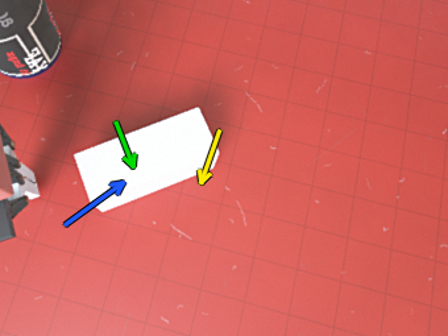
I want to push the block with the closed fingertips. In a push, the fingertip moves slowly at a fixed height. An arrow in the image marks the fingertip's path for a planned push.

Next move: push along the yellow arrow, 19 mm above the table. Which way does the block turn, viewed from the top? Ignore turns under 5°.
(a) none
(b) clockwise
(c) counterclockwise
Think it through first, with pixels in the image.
The push goes from [219, 130] to [201, 182].
In the image, it goes mostly down.
The center of mass is at [148, 161].
The push's line passes right of the center of mass.
Pushing down, right of the center of mass, turns it clockwise.
Answer: b
